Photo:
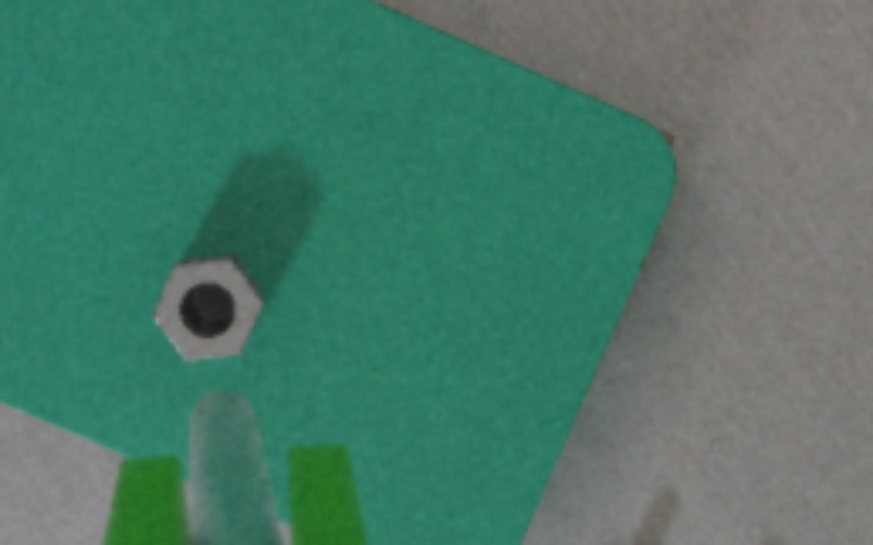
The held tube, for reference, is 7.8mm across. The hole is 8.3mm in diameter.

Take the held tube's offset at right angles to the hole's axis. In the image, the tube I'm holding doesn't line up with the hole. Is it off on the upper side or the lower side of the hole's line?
lower
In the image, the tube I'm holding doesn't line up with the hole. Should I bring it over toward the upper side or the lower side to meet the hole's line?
upper
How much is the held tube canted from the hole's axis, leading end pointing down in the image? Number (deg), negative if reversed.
-1.3
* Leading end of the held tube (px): (222, 423)
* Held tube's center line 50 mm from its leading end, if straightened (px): (192, 510)
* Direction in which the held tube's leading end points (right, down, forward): [-0.10, -0.04, 0.99]
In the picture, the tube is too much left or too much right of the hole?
Too much right
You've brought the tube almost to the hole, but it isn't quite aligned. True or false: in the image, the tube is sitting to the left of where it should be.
False
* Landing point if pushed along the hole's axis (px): (240, 371)
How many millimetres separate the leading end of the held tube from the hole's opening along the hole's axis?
Hard to tell when looking along the axis: roughly 34 to 60 mm. A side view would help.
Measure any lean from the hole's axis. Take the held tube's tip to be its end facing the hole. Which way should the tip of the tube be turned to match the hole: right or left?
Right
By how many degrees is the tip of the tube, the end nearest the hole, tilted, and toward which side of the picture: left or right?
4.1° to the left
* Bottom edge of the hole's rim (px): (207, 338)
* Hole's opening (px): (207, 310)
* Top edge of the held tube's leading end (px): (222, 390)
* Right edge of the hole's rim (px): (235, 310)
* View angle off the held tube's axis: 10.1°
